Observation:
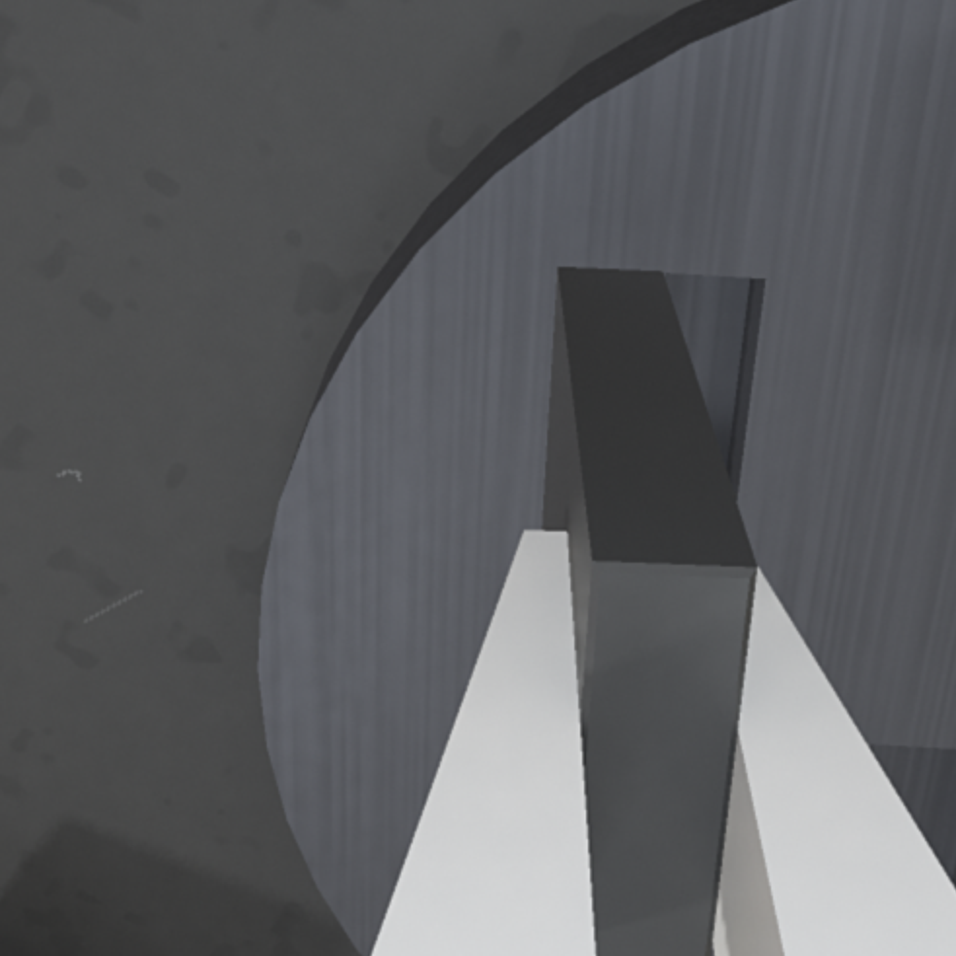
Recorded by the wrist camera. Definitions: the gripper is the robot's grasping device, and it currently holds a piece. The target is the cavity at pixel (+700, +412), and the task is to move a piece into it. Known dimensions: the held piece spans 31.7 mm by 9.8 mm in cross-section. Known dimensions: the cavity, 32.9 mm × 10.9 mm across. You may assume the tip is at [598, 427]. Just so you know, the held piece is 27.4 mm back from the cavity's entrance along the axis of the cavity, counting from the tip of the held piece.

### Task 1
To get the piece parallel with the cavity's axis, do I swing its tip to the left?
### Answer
No

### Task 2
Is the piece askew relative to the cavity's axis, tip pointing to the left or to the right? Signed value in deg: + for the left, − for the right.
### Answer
3.2

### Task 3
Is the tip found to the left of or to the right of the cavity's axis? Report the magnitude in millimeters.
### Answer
10.7 mm left

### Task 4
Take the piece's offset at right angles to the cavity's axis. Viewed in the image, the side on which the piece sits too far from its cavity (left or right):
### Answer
Left

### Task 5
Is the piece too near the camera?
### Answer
Yes

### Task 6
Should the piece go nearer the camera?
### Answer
No

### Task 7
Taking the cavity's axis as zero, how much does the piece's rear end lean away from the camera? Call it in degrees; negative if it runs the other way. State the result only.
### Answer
-4.7

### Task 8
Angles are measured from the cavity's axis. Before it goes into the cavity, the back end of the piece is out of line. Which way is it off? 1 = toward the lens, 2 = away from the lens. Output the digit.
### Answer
1

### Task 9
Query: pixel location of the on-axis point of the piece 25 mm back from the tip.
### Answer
[614, 535]

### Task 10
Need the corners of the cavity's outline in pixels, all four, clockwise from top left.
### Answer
[665, 272], [765, 278], [732, 540], [640, 534]

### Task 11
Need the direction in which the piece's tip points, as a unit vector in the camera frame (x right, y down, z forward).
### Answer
[-0.02, -0.42, 0.91]

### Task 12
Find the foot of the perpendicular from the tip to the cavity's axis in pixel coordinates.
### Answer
[716, 531]

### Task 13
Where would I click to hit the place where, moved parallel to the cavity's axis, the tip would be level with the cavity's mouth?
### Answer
[596, 318]

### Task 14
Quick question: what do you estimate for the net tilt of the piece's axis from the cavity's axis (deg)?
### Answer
5.7
